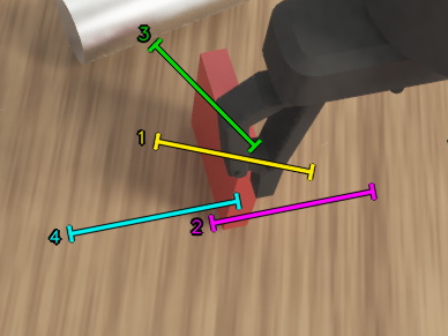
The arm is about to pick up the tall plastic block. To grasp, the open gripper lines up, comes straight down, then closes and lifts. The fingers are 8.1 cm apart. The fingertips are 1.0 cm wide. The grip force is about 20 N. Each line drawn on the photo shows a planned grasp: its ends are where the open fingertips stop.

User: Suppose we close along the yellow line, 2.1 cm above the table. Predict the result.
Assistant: It's held firmly, and lifts cleanly.
